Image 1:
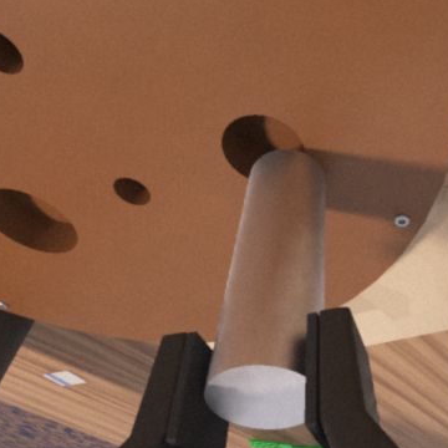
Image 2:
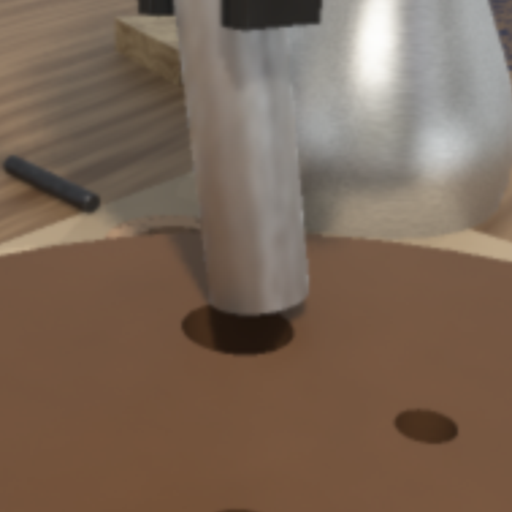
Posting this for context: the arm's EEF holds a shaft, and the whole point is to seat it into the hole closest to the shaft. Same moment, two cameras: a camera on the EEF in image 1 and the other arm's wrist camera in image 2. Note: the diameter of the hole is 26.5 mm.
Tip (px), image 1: (287, 183)
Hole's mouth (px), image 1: (263, 151)
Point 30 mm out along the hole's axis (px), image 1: (241, 221)
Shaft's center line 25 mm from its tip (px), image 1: (282, 233)
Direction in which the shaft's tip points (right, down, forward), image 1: [0.01, -0.70, 0.72]
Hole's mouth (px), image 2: (237, 327)
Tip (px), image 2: (259, 294)
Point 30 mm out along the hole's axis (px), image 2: (247, 207)
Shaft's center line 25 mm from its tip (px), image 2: (249, 194)
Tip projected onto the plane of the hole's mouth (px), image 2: (258, 309)
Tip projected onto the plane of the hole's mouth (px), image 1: (289, 174)
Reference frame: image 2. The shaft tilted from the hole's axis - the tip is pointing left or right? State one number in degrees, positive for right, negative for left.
10
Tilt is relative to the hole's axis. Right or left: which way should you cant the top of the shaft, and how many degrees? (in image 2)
Right, 10 degrees
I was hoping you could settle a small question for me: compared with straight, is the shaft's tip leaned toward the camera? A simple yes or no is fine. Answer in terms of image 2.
Yes
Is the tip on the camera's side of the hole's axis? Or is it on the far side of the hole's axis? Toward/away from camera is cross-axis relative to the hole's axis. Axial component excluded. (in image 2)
Far side
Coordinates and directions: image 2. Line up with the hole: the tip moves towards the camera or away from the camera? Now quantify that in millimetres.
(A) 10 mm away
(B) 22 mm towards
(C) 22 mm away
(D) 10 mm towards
D
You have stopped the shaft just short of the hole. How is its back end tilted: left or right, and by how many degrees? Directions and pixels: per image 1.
Right, 4°
